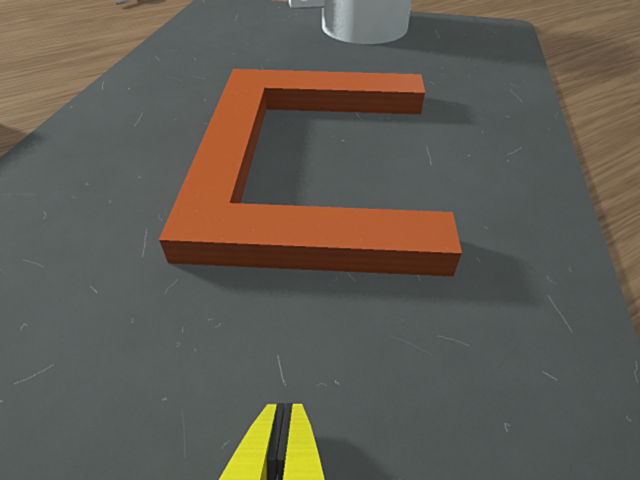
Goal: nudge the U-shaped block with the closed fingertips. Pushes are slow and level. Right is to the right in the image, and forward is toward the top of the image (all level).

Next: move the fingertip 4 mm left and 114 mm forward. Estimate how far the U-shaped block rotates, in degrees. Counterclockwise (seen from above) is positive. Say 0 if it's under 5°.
0

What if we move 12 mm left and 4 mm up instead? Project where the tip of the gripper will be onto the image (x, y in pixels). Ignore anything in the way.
(246, 405)

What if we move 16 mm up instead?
(282, 389)
